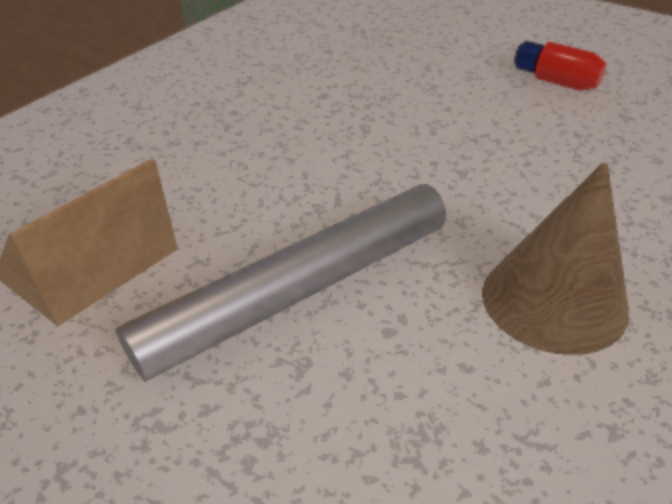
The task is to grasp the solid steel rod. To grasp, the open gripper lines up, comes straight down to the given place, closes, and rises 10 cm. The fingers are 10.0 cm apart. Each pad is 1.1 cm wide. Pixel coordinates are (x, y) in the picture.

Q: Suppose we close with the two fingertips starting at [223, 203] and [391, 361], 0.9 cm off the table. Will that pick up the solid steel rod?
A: Yes
